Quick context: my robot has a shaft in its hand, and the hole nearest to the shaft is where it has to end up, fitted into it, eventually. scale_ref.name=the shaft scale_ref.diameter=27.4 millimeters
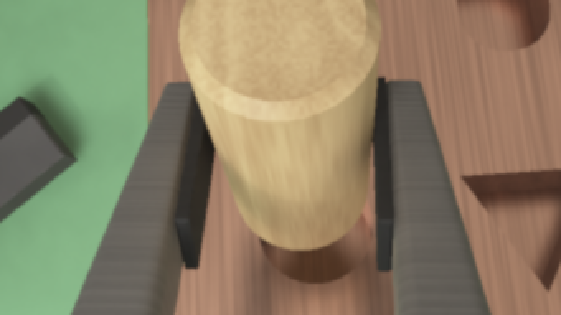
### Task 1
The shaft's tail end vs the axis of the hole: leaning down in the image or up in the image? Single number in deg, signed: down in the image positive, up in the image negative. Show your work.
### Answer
Leading end at [301, 187]
50 mm back along its center line: [287, 87]
If it were straight, that would be at [285, 109]
The difference has a component of 21.7 px up in the image
At about 6.08 px/mm, that's 21.7 / 6.08 = 3.6 mm
Its tail end leans asin(3.6 / 50) = 4° that way, so its leading end points down in the image
Final answer: -4
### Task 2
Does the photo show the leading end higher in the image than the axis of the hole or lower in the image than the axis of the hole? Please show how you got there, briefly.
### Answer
Leading end at [301, 187], hole at [315, 225]
Gap along the axis ≈ 33.3 mm
Pushed straight in, it lands at [308, 221]
Its miss has a component of 4.9 px up in the image
Scale that way ≈ 4.07 px/mm
Offset = 4.9 / 4.07 = 1.2 mm
Final answer: higher
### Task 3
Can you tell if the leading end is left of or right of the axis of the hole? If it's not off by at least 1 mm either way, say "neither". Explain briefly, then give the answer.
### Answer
Leading end at [301, 187], hole at [315, 225]
Gap along the axis ≈ 33.3 mm
Pushed straight in, it lands at [308, 221]
Its miss has a component of 6.9 px left
Scale that way ≈ 4.12 px/mm
Offset = 6.9 / 4.12 = 1.7 mm
Final answer: left
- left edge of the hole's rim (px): [257, 226]
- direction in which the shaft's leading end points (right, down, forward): [0.07, 0.40, 0.91]
